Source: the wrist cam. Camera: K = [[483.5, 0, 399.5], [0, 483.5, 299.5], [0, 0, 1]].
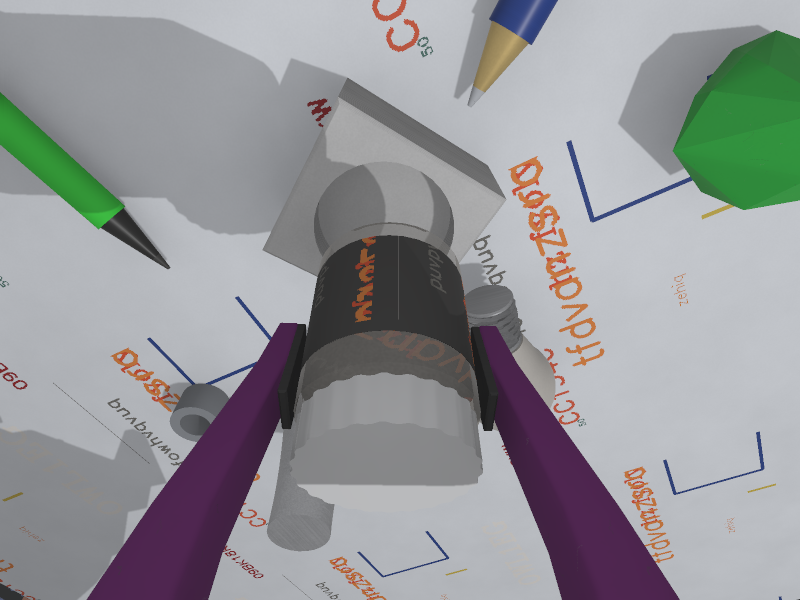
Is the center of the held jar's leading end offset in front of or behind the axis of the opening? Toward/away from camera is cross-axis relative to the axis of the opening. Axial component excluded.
Behind
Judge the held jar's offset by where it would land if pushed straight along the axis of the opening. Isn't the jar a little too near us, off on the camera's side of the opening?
No
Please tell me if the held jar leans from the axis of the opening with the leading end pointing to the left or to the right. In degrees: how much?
0 degrees
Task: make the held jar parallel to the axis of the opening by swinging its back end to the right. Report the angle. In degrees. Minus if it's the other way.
0
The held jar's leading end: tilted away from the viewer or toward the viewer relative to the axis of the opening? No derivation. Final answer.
Toward
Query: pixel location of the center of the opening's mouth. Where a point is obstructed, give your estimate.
(384, 231)
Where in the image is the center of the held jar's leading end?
(389, 276)
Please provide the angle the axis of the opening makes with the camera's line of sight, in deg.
25 degrees
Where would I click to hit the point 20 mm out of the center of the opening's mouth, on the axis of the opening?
(383, 255)
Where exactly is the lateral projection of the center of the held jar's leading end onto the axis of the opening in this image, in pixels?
(382, 273)
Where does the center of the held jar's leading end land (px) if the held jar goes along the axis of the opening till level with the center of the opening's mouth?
(390, 234)
